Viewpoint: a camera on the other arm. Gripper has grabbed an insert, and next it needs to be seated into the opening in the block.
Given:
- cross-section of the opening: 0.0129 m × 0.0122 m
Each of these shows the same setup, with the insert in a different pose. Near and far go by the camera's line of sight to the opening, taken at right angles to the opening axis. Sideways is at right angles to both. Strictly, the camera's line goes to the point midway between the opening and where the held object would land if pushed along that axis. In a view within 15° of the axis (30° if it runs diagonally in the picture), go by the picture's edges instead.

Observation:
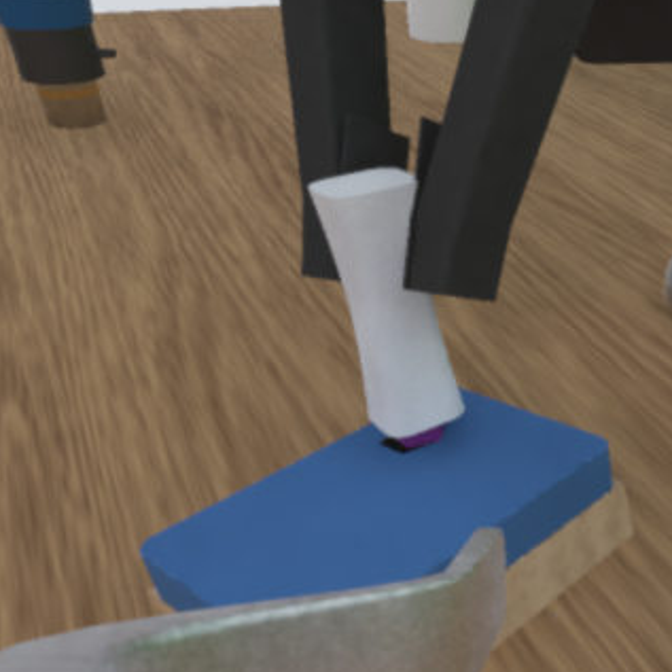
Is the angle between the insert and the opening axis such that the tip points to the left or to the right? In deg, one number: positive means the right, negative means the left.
0
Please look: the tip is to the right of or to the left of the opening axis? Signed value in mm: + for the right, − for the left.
2.2
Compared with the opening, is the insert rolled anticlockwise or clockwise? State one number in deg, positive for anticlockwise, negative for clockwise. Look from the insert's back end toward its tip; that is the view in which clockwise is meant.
-14
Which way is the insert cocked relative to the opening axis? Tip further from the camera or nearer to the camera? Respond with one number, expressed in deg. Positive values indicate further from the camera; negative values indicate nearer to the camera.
1
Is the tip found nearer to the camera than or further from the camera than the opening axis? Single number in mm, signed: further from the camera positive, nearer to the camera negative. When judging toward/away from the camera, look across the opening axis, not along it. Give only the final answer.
-1.3

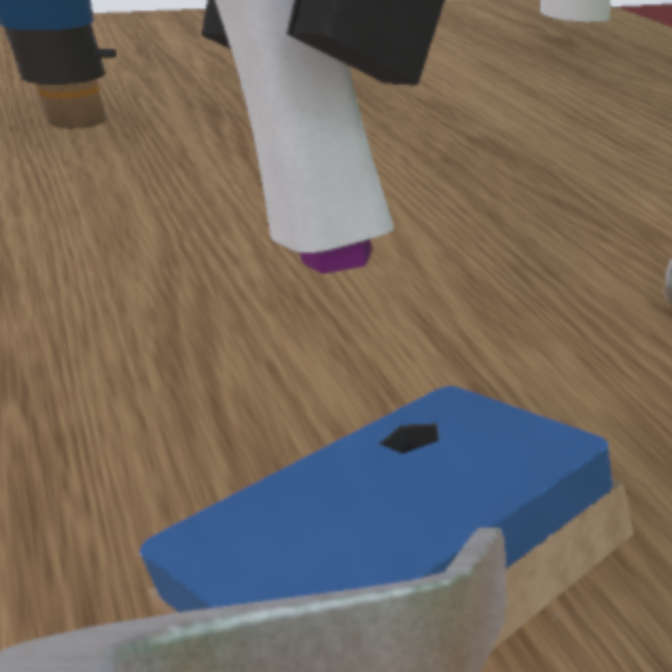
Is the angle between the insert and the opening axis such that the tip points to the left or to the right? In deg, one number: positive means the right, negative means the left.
-1
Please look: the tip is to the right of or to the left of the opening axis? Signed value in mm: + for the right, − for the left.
-5.1
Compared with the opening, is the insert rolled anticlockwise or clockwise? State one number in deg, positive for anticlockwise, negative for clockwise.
-9
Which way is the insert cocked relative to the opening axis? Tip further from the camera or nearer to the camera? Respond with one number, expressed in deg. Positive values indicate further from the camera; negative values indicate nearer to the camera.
1
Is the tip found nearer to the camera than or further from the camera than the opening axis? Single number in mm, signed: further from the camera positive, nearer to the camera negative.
-17.8

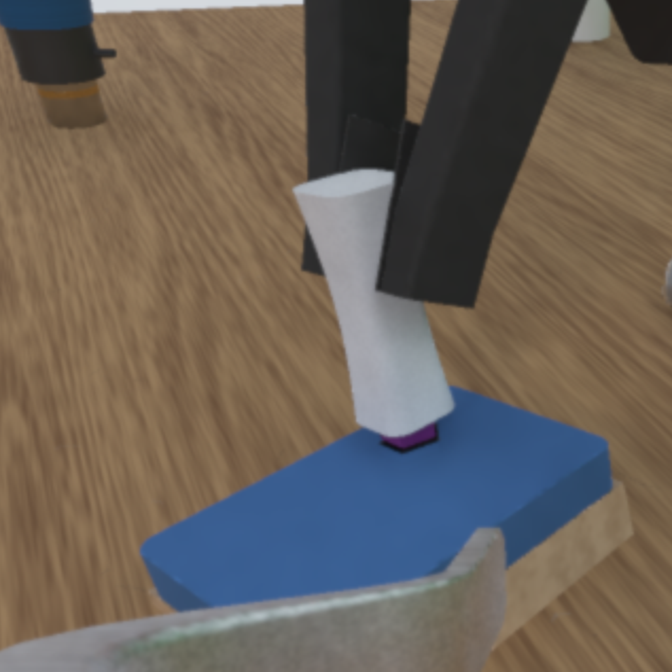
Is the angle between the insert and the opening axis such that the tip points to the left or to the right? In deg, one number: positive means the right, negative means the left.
0
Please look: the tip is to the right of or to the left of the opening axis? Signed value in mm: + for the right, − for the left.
0.0
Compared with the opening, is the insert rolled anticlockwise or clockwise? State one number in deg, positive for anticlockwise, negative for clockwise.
0
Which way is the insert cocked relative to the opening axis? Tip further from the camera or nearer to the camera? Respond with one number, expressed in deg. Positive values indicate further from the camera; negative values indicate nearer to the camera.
0
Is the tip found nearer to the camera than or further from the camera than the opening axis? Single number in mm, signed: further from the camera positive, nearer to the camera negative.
0.0

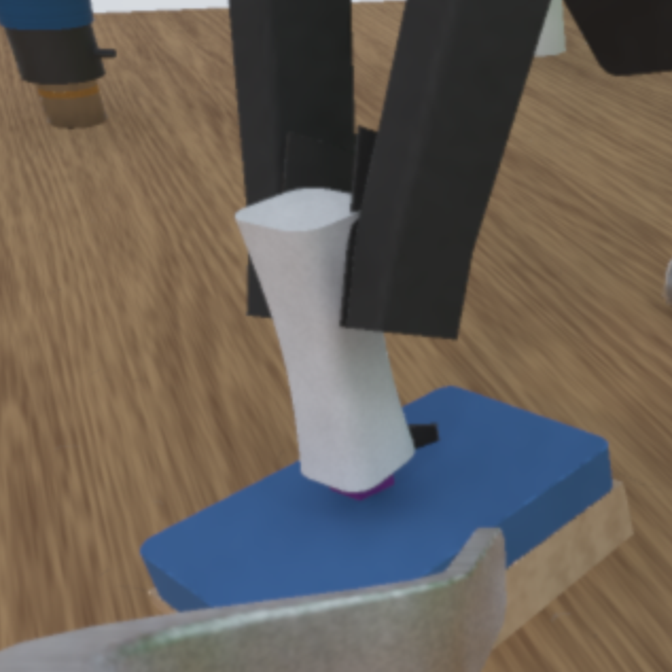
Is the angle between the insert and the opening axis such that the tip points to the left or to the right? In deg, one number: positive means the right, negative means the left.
-3
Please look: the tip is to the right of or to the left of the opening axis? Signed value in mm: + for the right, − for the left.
-11.5
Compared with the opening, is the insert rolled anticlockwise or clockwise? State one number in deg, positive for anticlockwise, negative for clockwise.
11
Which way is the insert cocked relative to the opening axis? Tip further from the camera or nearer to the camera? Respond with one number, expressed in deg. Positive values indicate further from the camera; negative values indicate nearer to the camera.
5
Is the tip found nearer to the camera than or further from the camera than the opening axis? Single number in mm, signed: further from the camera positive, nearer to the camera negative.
-19.8

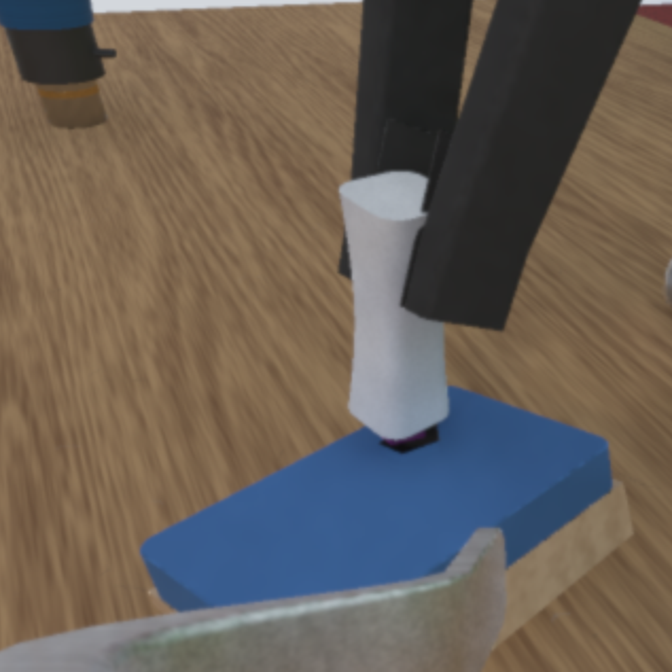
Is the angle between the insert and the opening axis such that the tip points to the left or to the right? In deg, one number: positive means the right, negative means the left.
-10
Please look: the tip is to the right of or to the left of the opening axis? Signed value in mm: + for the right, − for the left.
-2.0
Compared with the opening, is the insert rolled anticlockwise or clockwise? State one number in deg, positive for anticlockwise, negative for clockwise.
-1
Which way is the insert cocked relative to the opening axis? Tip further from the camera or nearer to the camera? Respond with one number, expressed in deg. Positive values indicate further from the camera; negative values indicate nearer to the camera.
13
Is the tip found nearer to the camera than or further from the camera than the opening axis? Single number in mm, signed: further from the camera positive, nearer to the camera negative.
2.2

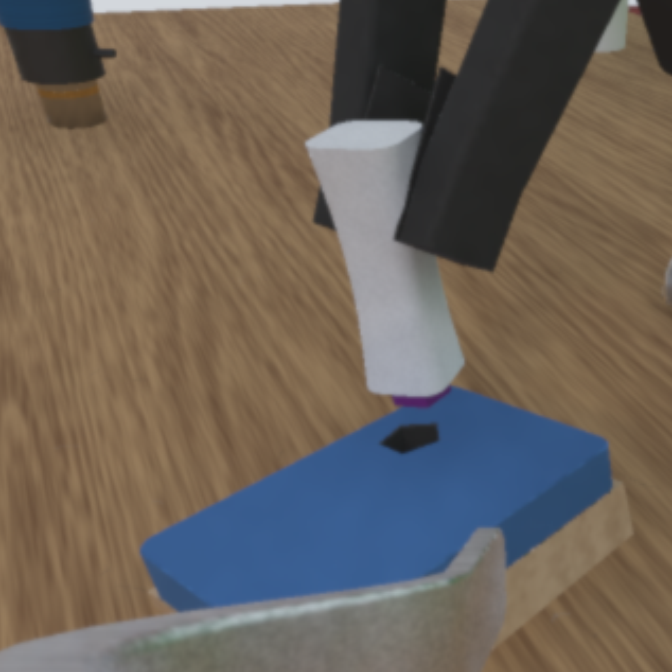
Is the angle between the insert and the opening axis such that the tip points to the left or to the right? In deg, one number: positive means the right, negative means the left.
-1
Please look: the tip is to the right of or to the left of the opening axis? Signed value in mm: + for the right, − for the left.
4.1
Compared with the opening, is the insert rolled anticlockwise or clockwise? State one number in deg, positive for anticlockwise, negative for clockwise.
26
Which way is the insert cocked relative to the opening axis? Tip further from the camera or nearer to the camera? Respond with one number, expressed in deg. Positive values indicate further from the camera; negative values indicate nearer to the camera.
5
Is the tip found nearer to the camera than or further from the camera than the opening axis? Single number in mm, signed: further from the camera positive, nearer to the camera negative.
-1.8

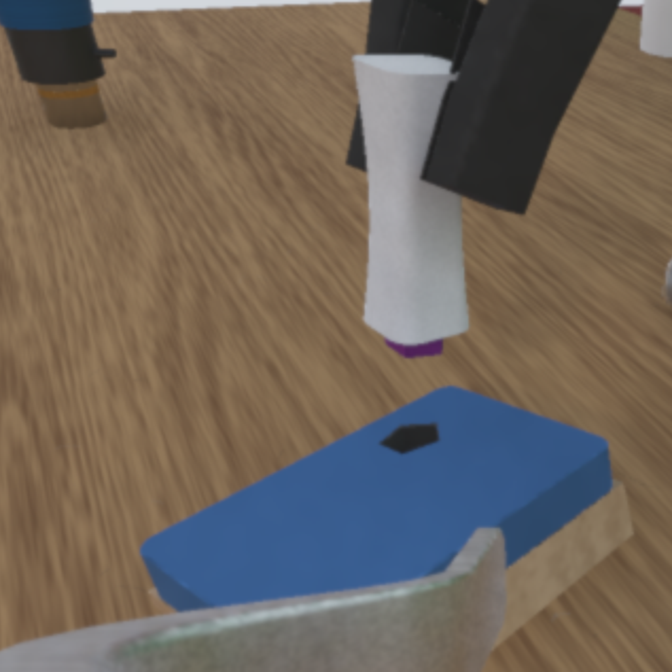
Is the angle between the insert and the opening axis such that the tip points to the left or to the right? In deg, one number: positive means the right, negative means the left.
-10
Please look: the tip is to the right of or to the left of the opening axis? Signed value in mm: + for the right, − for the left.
5.4
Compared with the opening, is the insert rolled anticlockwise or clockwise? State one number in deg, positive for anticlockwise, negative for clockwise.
-6
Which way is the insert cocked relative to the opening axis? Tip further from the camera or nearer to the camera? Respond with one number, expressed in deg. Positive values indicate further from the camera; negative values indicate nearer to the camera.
4
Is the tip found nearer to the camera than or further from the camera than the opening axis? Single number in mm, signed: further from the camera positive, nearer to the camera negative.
-2.6

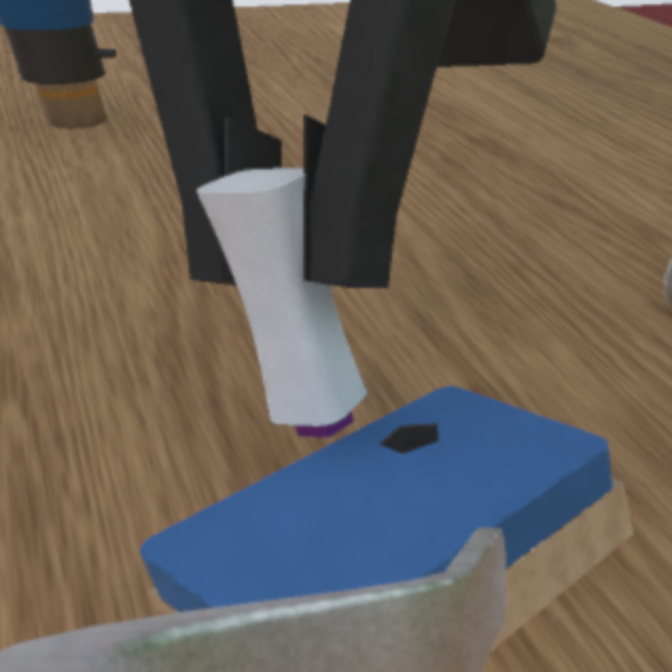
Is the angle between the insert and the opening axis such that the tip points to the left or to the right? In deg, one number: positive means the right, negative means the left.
0
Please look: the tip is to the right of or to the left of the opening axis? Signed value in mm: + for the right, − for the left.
-17.1
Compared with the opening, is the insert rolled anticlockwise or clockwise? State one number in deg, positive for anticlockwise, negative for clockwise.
27
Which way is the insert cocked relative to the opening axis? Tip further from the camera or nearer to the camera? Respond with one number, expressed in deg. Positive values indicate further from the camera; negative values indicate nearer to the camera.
1
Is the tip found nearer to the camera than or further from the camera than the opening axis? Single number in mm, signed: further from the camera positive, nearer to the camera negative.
12.5
